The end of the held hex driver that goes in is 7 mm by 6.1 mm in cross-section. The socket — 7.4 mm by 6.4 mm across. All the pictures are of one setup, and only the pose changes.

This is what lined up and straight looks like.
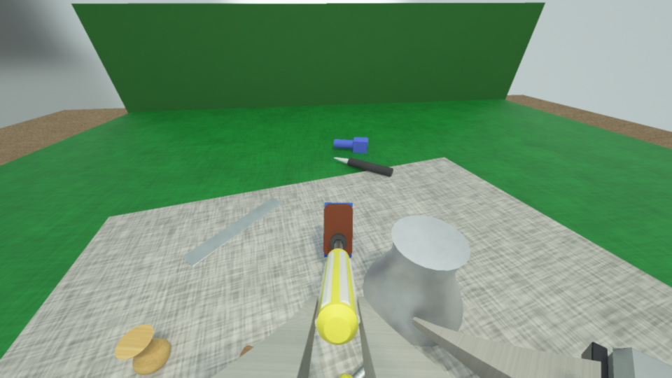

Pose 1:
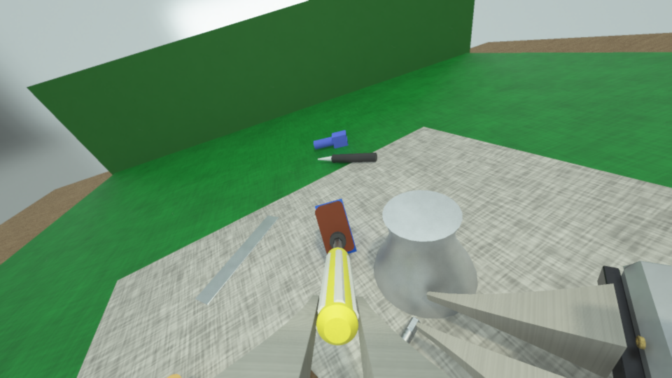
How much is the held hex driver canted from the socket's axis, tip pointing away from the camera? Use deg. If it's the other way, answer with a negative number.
0
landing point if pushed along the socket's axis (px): [337, 242]
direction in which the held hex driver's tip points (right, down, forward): [0.03, -0.05, 1.00]

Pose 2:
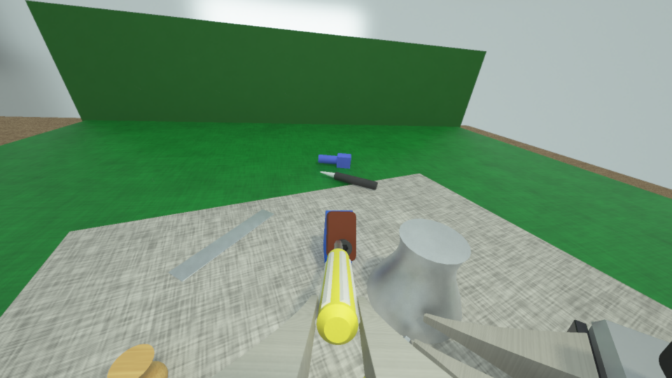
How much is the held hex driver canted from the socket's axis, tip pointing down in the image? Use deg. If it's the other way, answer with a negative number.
-5
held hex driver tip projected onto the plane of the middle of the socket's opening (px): [337, 242]
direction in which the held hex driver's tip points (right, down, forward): [0.04, -0.03, 1.00]

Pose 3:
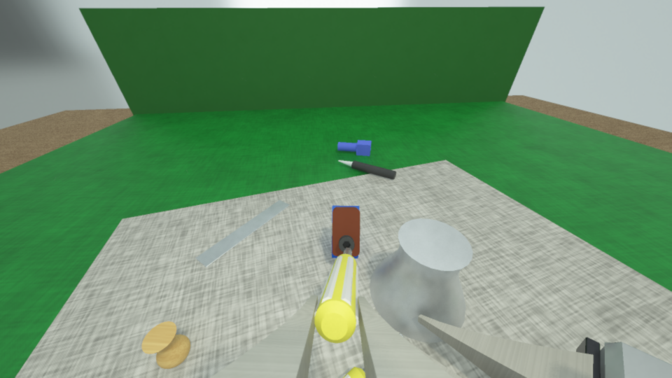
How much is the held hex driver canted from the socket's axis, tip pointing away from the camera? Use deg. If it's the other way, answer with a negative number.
4
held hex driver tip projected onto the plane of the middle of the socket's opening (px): [347, 247]
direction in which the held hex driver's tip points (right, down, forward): [0.12, 0.03, 0.99]

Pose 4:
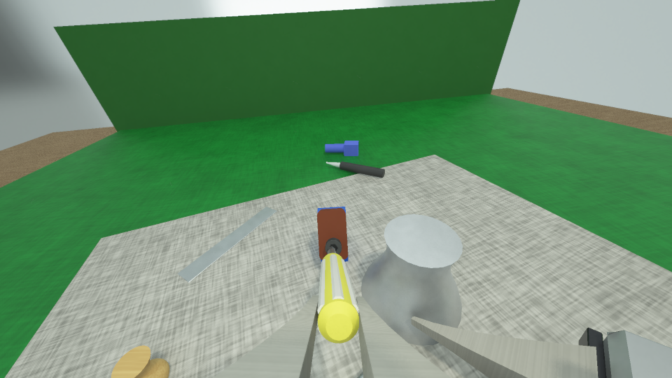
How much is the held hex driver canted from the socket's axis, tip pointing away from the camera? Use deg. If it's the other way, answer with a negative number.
3
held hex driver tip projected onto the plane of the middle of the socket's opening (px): [331, 249]
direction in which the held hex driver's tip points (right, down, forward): [-0.02, 0.03, 1.00]

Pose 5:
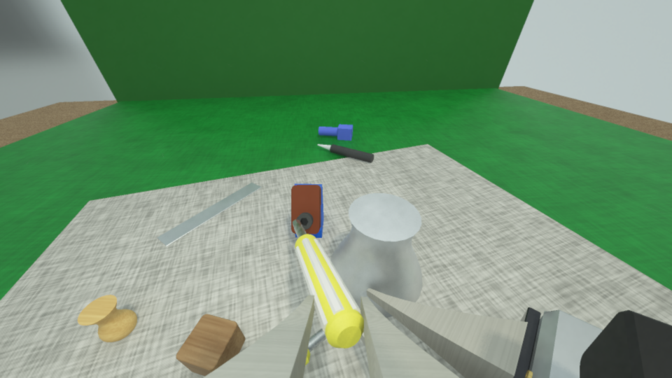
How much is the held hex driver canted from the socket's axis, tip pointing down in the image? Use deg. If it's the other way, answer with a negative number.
-10
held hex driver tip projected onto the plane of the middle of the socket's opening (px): [298, 220]
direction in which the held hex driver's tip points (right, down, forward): [-0.31, -0.23, 0.92]
